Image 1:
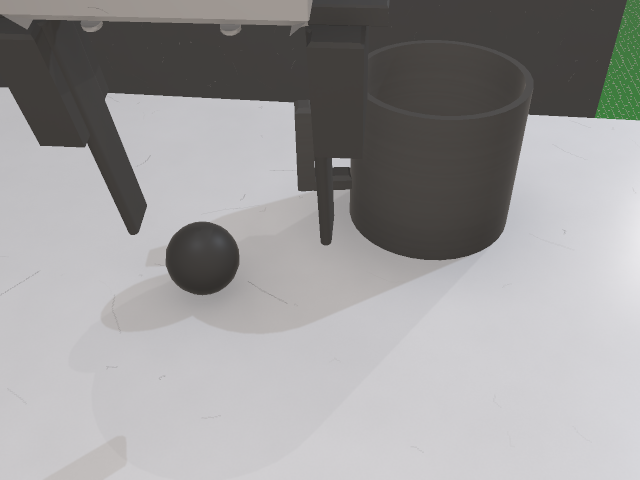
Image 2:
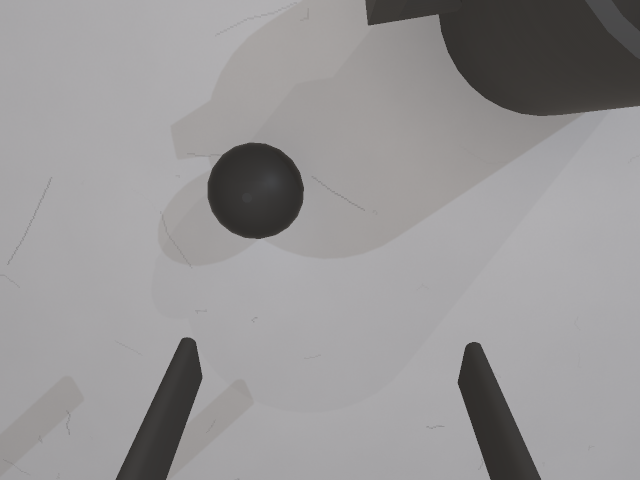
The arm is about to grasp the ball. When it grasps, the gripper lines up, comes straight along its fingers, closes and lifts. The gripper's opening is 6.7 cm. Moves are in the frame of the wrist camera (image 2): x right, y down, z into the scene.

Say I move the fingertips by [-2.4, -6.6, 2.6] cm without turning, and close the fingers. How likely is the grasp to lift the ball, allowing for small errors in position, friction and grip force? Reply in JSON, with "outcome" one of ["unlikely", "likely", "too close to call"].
{"outcome": "unlikely"}

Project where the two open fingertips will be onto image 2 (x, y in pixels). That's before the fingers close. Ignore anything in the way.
[148, 131] and [357, 131]
